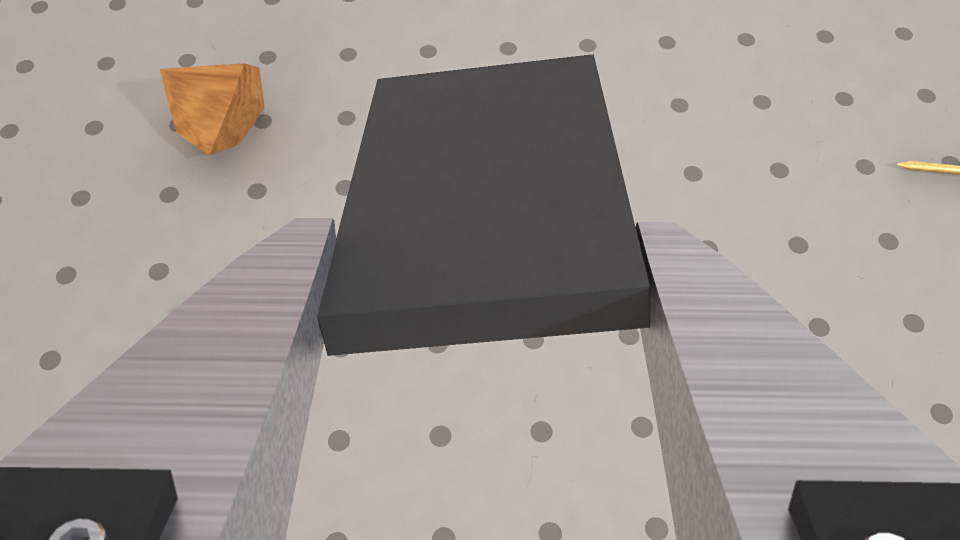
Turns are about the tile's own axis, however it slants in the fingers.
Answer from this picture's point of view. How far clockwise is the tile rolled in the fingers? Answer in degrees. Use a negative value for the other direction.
-7
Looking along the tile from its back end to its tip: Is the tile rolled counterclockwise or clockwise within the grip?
counterclockwise
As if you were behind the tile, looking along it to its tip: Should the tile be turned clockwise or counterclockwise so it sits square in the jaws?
clockwise
